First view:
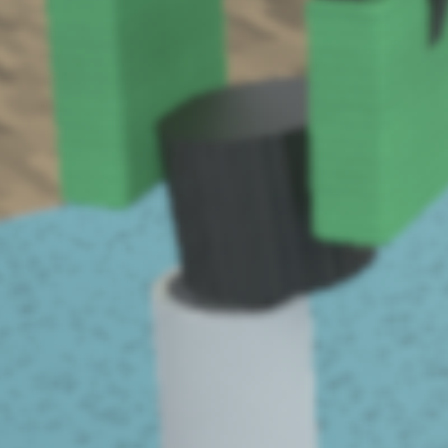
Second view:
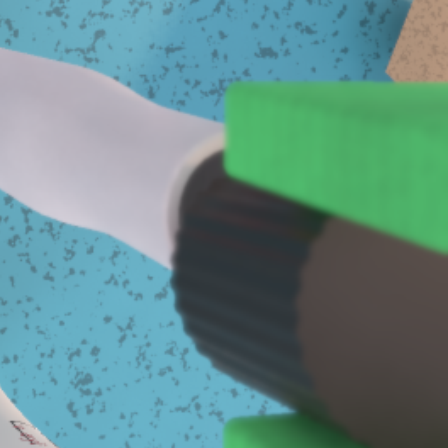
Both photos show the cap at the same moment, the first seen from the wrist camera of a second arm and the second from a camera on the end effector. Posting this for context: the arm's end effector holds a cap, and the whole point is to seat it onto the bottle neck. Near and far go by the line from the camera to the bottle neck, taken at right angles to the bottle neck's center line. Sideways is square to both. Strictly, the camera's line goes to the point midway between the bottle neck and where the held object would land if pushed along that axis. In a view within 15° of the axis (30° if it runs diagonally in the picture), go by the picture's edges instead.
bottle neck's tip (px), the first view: (229, 284)
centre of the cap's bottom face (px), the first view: (279, 266)
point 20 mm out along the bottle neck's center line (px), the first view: (220, 112)
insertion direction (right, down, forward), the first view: [0.08, 0.91, 0.41]
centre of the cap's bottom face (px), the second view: (264, 274)
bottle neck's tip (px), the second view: (238, 213)
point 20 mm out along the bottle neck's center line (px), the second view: (391, 278)
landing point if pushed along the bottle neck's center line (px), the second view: (249, 266)
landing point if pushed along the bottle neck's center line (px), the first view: (280, 286)
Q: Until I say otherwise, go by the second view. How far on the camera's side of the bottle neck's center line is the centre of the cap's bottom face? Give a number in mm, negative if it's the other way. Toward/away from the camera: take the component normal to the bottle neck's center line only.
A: -3.4
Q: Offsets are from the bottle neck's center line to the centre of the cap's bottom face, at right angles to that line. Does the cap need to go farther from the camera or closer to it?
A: Closer to the camera, by 3.4 mm.
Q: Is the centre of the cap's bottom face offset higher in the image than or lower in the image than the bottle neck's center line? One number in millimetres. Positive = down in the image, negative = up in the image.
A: +4.5
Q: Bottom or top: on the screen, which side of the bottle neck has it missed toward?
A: bottom
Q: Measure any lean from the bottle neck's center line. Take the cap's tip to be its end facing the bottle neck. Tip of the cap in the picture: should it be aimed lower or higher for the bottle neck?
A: higher
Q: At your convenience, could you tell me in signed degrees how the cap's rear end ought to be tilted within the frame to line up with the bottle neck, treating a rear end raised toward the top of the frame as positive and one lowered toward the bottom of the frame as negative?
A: -6°
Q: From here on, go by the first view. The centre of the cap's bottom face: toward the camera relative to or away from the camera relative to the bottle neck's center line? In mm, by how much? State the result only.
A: toward, 1.3 mm
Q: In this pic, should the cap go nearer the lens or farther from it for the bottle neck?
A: Farther
